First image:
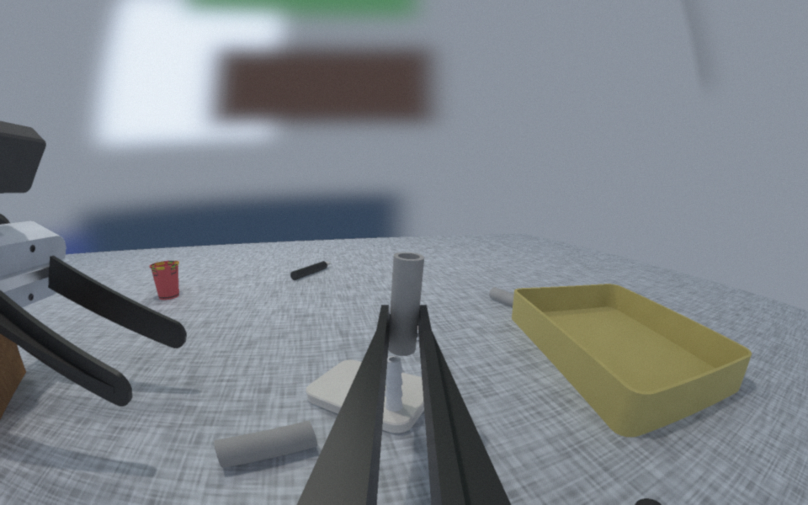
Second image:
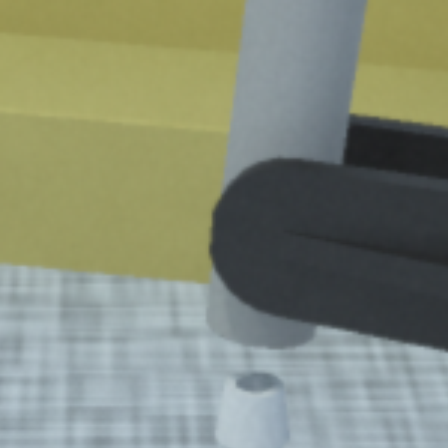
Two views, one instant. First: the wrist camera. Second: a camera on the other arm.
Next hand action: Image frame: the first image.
Swing the grasped object's rear end 4 deg left and 5 deg away from the camera, pivoting on its bottom. Move the grasped object 4 mm left. Then guide it straight on.
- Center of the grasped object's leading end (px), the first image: (401, 349)
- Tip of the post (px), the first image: (393, 359)
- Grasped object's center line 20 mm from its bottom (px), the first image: (404, 310)
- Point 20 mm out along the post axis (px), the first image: (392, 319)
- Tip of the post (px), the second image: (254, 384)
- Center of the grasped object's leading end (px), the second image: (259, 328)
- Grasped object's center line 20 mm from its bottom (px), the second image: (284, 157)
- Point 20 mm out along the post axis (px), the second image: (261, 217)
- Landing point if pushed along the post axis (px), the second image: (257, 369)
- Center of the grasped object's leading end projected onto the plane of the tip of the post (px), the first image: (401, 358)

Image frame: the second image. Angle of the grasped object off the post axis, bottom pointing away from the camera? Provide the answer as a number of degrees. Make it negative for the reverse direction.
-3

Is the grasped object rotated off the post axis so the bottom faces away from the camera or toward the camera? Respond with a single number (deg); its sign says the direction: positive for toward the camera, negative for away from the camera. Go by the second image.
3
